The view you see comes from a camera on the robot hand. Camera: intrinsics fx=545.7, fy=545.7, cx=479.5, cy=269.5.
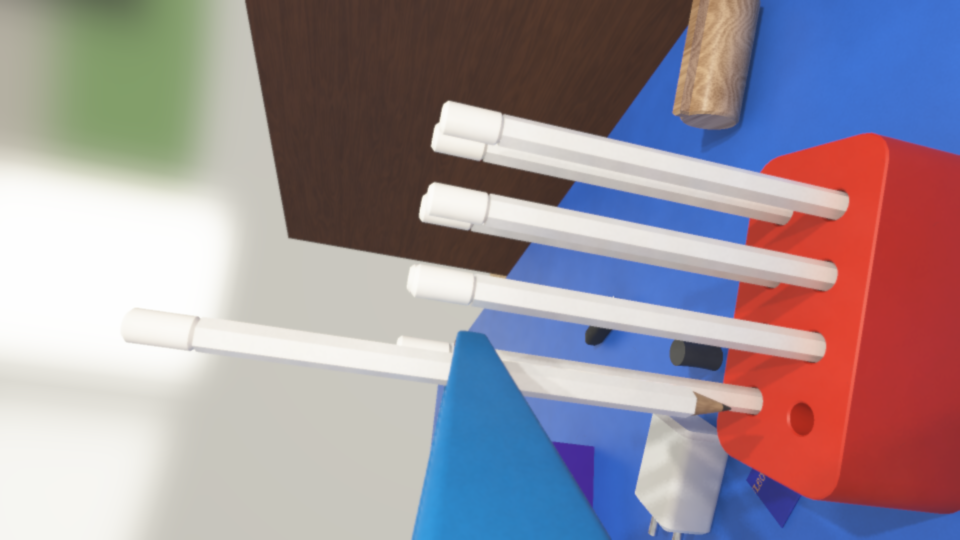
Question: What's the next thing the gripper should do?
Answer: It's lined up and straight, so guide it straight in.

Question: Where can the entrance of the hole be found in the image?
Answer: (800, 418)

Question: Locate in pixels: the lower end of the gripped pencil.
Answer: (730, 408)

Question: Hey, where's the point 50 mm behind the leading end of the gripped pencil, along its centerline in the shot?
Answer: (554, 384)

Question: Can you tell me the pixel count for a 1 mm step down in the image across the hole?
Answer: 3.7

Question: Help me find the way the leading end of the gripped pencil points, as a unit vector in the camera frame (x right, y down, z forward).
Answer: [0.97, 0.17, 0.18]

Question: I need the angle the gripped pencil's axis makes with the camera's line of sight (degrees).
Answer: 54°

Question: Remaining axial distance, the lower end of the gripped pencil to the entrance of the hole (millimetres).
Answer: 21.6 mm

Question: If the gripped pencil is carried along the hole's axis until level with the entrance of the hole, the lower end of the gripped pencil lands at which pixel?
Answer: (800, 418)
